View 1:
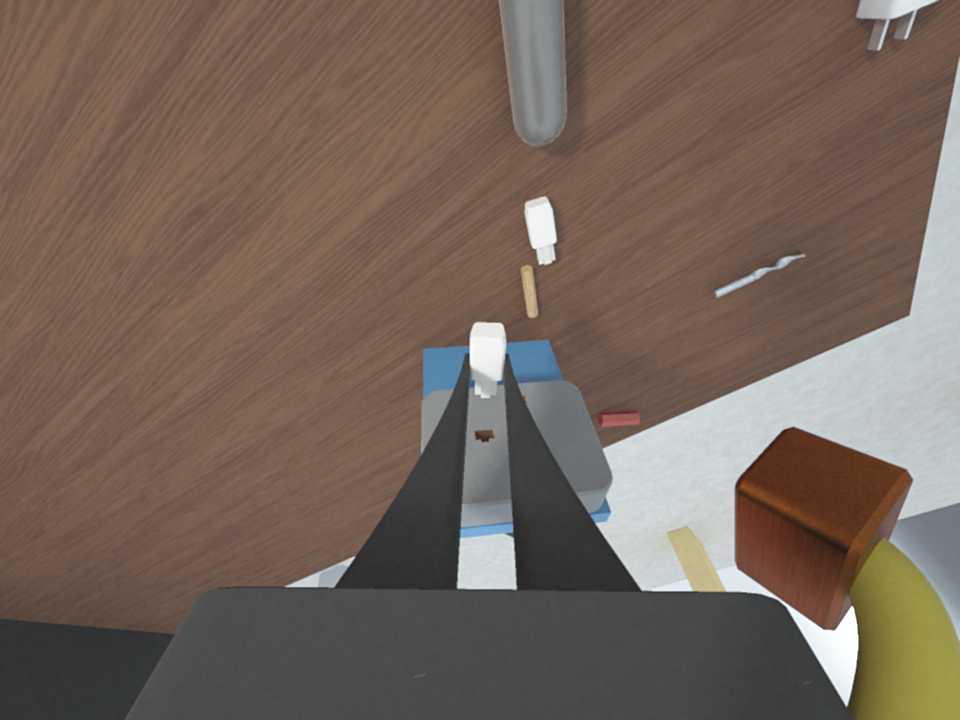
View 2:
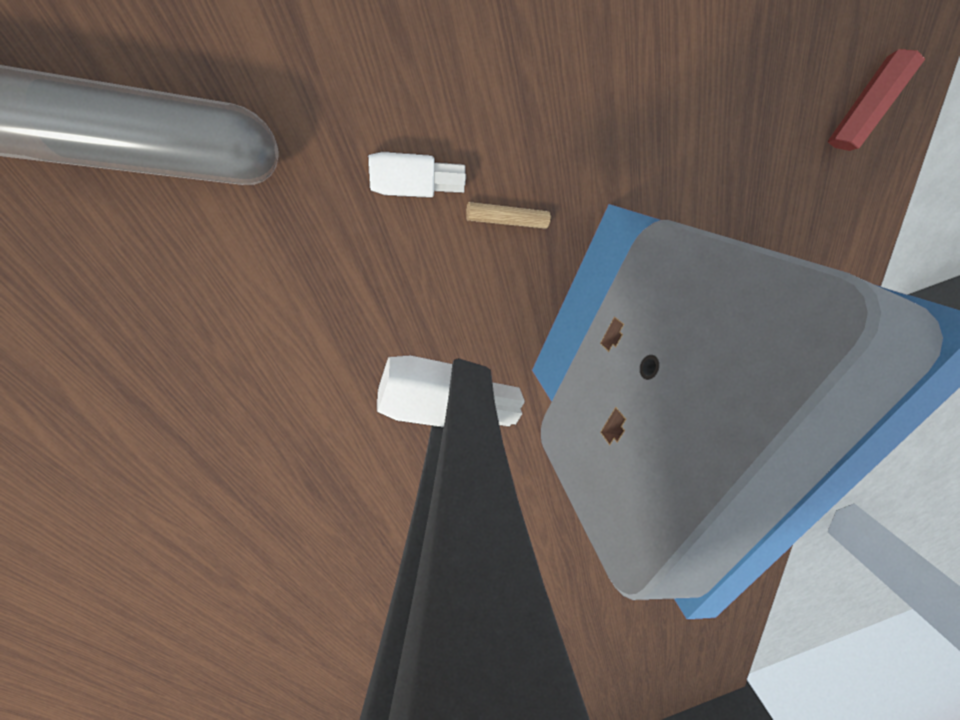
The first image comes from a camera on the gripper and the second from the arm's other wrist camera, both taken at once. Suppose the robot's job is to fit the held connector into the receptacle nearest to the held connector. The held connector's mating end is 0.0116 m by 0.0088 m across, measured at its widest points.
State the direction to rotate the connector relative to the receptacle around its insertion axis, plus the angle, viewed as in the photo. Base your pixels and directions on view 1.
counterclockwise, 7°
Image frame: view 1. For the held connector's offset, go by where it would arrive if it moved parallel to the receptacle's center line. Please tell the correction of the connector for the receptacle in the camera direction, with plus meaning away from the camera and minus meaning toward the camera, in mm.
-1 mm
